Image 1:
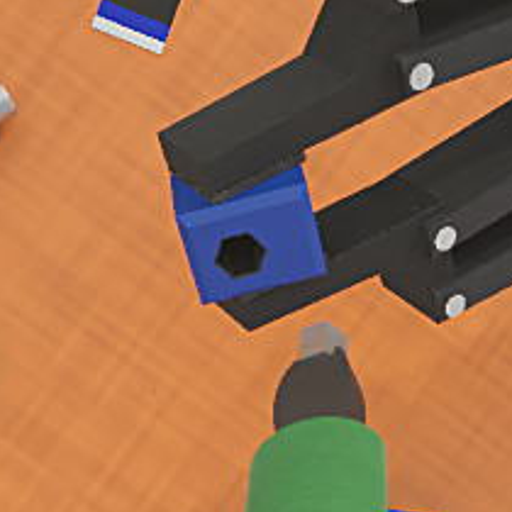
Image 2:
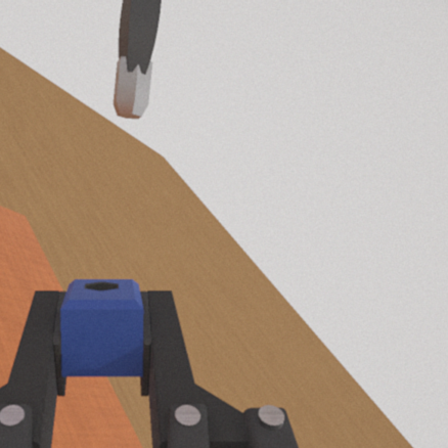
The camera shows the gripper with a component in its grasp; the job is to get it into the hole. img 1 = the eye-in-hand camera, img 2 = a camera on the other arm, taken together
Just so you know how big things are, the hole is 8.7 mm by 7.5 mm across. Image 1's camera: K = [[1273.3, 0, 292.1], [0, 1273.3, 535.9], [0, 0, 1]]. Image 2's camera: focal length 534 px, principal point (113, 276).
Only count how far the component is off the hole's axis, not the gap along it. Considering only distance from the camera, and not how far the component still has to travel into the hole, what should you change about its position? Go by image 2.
Move it farther from the camera

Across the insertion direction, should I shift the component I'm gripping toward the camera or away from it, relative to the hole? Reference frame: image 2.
I should shift it away from the camera.

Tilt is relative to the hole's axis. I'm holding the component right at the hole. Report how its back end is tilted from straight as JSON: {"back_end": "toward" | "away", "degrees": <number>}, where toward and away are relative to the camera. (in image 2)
{"back_end": "away", "degrees": 9}

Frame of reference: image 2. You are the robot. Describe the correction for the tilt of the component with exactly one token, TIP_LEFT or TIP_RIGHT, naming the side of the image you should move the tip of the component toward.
TIP_RIGHT

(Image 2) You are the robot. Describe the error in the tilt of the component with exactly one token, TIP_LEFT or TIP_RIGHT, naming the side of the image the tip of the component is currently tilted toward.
TIP_LEFT

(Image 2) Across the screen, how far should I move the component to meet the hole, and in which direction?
6.1 mm to the left
